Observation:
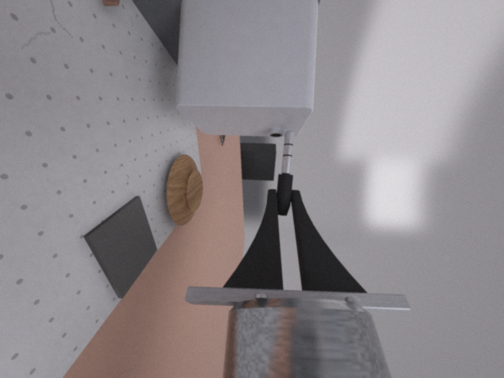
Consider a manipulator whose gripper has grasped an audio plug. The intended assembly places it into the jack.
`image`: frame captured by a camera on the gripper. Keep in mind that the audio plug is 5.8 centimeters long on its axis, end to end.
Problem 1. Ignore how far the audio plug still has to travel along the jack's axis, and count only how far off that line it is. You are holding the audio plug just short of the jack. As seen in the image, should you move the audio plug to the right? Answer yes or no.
No
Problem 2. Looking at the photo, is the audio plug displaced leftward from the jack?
No
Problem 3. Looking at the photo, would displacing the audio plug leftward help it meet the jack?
Yes
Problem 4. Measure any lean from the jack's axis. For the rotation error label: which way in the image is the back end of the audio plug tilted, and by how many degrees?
Left, 3°
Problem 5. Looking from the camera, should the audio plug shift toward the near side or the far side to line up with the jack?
Far side
